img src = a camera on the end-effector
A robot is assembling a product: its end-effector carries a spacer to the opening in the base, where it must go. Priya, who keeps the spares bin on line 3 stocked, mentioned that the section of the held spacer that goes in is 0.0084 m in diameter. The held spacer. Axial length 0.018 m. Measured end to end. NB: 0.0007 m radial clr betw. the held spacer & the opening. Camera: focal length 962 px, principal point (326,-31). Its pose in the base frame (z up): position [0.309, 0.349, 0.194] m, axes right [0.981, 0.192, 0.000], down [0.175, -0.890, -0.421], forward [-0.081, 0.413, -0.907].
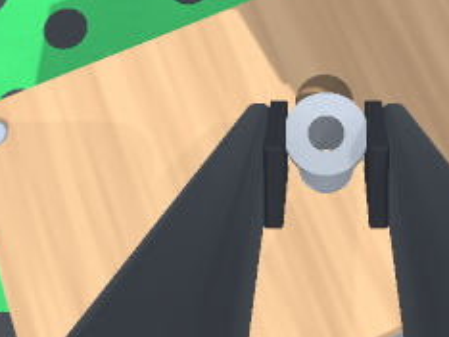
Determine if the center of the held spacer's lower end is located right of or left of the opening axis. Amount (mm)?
0 mm
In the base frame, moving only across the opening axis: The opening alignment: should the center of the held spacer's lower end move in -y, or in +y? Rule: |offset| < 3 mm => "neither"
+y
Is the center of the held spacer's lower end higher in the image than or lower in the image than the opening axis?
Lower
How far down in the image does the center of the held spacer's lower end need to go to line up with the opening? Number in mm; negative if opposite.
-14
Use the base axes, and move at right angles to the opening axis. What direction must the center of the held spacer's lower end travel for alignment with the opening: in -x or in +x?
-x
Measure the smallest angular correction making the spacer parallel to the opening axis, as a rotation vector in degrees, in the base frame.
[0, 0, 0]
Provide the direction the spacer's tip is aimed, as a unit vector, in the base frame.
[0.00, 0.00, -1.00]
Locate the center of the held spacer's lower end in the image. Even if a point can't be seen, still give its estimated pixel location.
(326,165)
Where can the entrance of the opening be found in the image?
(324,102)
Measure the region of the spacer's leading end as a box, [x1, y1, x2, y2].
[298, 138, 353, 193]
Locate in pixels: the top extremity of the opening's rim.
(324,74)
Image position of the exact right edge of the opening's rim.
(353,102)
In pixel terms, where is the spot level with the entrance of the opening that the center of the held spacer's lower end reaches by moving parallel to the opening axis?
(326,183)
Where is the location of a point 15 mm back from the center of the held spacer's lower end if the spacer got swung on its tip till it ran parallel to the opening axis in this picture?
(326,139)
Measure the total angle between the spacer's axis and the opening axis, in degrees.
0°
